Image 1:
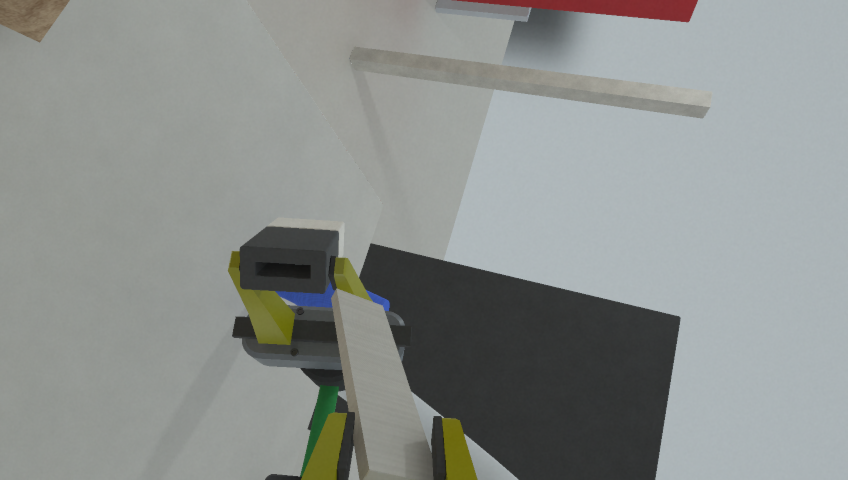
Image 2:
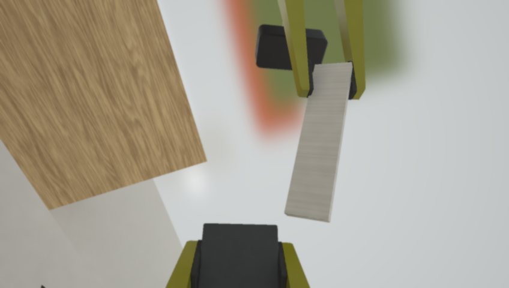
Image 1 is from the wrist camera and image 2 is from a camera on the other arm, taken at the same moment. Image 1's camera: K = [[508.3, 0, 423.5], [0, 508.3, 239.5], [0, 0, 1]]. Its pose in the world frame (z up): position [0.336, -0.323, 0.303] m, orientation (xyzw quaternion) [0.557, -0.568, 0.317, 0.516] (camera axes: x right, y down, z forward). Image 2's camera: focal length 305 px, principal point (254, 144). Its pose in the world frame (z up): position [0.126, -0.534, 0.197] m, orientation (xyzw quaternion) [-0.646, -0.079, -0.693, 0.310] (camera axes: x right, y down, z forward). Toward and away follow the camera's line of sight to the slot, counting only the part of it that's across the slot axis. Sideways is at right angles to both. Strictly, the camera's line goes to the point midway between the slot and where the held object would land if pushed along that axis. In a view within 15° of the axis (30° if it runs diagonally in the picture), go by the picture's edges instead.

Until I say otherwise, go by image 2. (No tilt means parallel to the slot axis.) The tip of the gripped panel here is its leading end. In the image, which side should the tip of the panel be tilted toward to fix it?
Right
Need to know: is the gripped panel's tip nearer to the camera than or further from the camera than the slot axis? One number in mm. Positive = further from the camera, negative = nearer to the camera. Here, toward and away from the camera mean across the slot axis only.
-7
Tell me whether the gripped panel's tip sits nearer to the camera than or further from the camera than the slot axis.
Nearer
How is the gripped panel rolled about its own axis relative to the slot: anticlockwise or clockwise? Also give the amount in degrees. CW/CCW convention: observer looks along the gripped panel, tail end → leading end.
25 deg clockwise
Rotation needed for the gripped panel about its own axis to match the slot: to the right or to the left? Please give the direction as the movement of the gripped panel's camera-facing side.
Right
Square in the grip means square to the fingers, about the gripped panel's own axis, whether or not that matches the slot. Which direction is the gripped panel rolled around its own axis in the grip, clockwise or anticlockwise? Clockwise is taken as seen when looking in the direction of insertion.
Clockwise
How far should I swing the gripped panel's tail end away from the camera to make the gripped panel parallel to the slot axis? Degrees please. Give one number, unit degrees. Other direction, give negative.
+8
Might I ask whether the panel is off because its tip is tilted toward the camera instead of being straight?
No
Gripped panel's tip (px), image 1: (357, 301)
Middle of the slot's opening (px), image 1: (282, 270)
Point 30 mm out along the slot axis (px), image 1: (261, 297)
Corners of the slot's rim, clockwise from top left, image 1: (255, 261), (310, 265), (310, 278), (255, 275)
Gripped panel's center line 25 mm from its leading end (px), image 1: (366, 337)
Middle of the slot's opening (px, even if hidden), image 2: (240, 229)
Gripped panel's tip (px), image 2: (306, 218)
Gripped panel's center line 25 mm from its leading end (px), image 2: (315, 167)
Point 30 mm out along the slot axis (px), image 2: (242, 172)
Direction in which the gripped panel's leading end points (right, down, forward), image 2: [-0.24, 0.89, -0.39]
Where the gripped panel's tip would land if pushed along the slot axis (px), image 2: (307, 224)
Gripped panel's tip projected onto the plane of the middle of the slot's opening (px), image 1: (358, 299)
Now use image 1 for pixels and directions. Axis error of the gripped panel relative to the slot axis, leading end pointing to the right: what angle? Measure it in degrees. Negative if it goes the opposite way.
-16
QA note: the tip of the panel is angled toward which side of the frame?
Left
